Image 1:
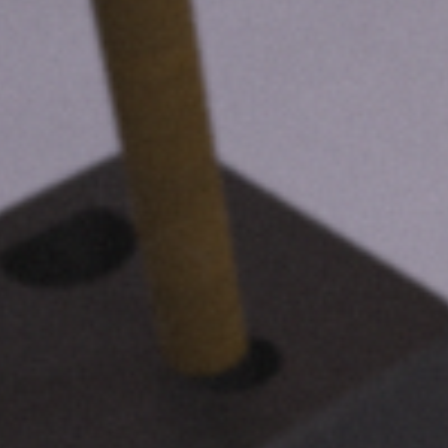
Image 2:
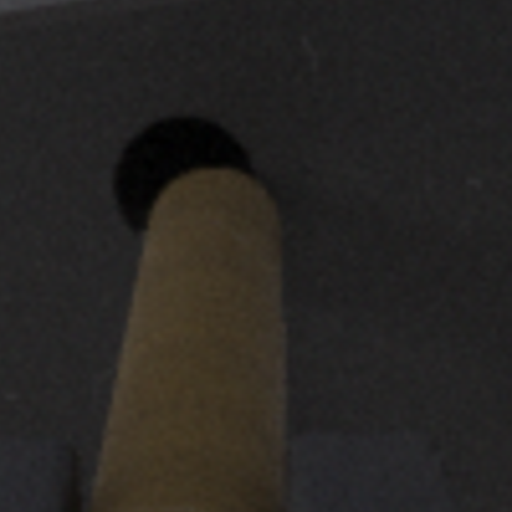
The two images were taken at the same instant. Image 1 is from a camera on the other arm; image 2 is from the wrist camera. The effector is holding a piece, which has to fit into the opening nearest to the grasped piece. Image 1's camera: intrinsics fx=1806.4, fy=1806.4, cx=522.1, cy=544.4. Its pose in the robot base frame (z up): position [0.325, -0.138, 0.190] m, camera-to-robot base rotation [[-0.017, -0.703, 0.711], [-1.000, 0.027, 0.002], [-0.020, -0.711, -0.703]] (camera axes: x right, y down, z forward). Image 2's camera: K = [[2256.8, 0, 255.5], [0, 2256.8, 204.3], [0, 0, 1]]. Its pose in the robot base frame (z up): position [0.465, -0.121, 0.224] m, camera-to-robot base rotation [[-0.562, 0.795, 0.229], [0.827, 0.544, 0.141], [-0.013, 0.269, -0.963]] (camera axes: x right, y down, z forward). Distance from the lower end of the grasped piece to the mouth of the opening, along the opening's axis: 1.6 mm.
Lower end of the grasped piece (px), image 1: (203, 347)
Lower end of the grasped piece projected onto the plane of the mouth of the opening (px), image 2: (215, 227)
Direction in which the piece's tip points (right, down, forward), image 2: [0.01, -0.25, 0.97]
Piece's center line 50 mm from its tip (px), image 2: (195, 439)
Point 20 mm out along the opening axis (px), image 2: (173, 254)
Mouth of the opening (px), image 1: (236, 363)

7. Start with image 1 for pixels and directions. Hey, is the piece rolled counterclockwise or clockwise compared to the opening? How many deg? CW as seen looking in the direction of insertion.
Clockwise, 9 deg

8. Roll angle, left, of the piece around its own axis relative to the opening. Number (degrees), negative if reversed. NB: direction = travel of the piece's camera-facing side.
9

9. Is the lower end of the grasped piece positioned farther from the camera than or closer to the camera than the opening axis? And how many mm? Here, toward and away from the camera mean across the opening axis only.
Farther, 2.4 mm
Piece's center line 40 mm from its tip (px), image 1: (155, 78)

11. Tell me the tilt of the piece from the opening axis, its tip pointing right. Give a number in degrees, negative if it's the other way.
0
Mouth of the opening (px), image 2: (184, 185)

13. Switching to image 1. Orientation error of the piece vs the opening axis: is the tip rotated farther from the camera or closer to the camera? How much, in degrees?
Farther, 1 deg

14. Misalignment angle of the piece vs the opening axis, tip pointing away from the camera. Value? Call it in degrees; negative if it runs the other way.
1
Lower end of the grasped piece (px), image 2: (214, 232)
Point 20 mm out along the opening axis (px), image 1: (214, 236)
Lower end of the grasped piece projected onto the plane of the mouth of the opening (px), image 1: (205, 356)

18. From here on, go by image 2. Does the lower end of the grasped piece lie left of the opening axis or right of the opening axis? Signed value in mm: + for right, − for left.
3.0

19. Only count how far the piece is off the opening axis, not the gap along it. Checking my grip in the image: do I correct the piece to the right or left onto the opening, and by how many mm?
Left, 3.0 mm
